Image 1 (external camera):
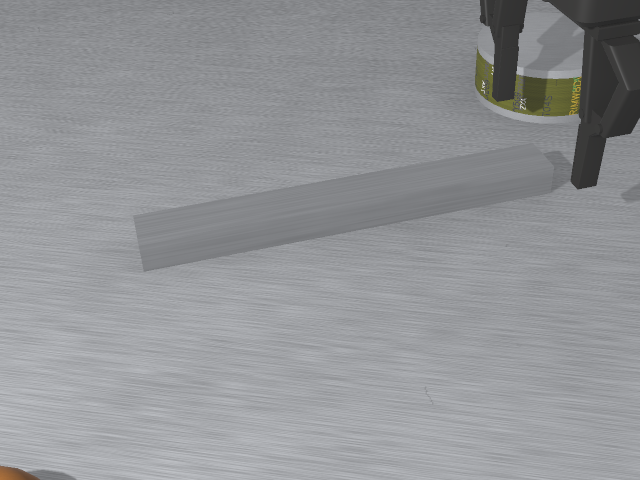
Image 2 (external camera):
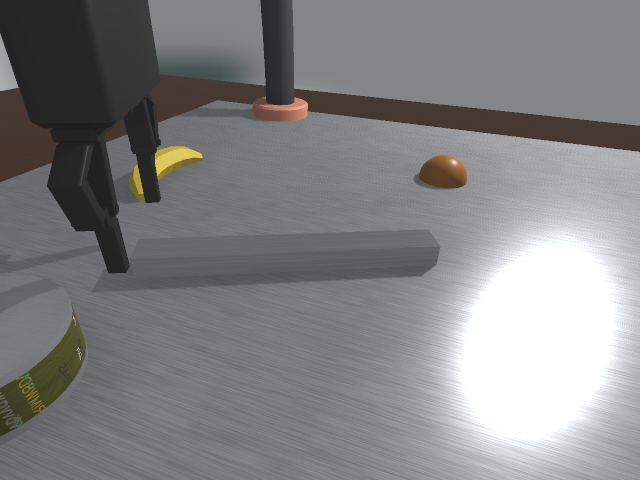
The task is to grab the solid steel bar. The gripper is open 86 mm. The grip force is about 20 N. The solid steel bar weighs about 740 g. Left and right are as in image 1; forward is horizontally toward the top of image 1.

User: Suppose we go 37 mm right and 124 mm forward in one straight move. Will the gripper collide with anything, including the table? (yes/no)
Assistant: yes
